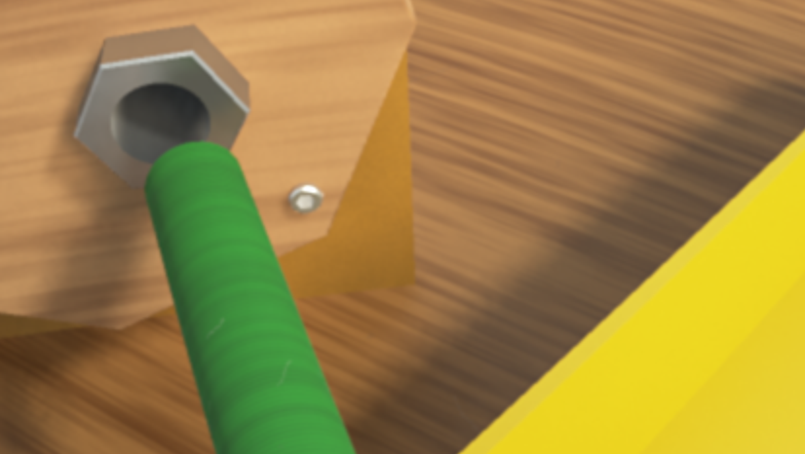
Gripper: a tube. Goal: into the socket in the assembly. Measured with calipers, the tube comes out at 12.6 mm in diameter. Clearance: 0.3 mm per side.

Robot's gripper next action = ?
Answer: Tilt the tube's tail end 11° left and 4° to the far side, pivoting on its tip. Shift the tube 4.7 mm left and 1.4 mm to the near side. Then push it straight in.
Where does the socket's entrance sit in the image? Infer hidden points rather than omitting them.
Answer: (160,124)
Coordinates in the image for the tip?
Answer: (193,184)
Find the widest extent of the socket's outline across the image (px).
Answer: 100
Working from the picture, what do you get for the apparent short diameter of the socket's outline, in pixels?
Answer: 81
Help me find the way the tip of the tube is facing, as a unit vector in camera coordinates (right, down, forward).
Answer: [-0.32, -0.72, 0.62]
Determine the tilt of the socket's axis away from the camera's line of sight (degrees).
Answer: 35
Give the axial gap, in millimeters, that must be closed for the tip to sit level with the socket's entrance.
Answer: 10.8 mm
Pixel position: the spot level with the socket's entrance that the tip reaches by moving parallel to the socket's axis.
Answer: (195,134)
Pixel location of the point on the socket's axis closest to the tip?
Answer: (157,173)
